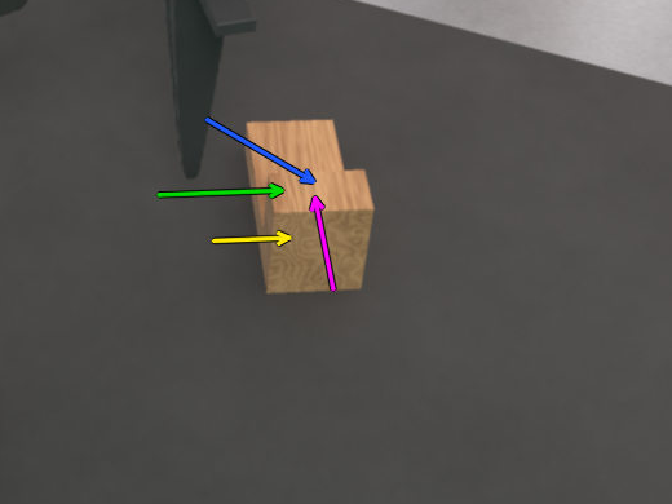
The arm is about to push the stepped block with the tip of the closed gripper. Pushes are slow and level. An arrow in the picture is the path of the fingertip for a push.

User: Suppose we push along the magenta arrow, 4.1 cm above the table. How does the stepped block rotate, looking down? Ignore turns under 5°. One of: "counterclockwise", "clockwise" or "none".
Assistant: none
